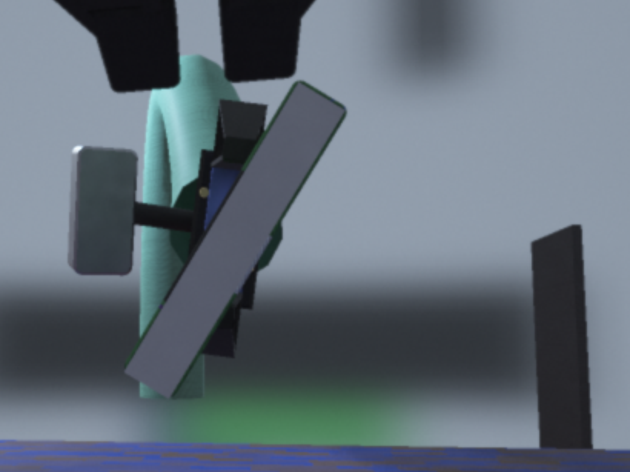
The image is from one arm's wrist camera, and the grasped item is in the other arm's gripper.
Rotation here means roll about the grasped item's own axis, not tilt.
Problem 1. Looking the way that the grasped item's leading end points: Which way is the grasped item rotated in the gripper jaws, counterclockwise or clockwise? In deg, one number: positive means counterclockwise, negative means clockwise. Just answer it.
+24.0
